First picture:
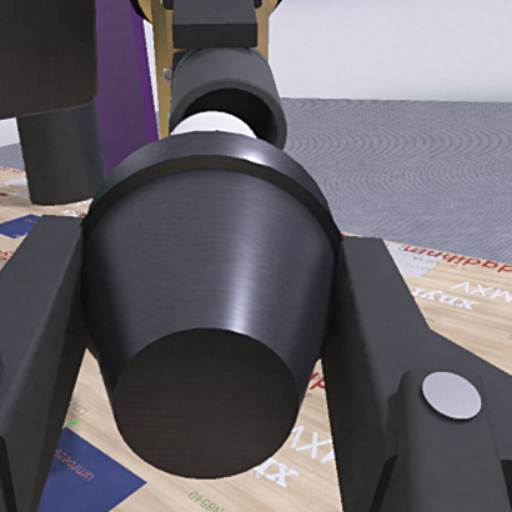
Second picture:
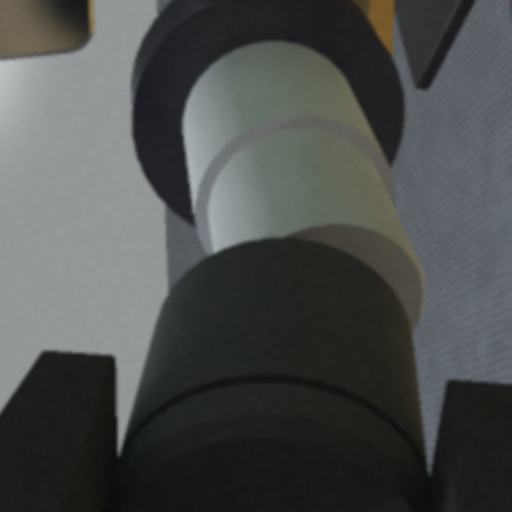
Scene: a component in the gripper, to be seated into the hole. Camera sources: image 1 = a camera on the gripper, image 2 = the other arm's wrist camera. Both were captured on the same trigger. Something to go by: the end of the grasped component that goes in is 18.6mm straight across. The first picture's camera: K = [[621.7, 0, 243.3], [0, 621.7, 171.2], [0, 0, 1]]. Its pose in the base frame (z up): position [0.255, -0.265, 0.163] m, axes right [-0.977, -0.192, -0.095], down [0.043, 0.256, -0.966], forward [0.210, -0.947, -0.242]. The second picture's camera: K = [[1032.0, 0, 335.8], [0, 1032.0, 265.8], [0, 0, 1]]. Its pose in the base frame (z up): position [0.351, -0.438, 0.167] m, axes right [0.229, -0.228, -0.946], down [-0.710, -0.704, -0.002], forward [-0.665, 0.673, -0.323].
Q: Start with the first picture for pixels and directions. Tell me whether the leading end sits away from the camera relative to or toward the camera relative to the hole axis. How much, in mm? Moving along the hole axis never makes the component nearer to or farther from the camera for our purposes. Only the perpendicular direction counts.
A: Away, 3 mm
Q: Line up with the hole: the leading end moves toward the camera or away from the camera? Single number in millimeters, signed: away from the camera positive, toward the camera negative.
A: -3
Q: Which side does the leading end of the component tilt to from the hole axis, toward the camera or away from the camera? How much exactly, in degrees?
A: Away, 10 deg
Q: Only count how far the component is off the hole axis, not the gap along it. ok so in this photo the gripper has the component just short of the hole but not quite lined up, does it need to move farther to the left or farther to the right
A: farther to the right
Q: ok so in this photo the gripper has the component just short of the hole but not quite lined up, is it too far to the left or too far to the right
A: too far to the left
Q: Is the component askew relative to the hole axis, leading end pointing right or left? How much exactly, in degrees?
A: Right, 1 deg
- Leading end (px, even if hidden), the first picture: (212, 157)
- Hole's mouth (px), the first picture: (228, 135)
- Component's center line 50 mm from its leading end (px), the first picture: (209, 290)
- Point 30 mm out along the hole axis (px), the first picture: (237, 223)
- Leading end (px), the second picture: (327, 309)
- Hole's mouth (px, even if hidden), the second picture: (284, 349)
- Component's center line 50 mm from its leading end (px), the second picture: (261, 94)
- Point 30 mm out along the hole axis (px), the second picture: (295, 200)
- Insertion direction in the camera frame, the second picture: [0.00, 0.50, -0.87]
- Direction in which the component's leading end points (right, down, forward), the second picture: [0.18, 0.53, -0.83]
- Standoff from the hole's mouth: 2 mm
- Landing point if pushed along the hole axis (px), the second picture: (327, 322)
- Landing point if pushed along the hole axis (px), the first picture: (212, 152)
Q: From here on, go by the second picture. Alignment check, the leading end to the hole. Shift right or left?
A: Left
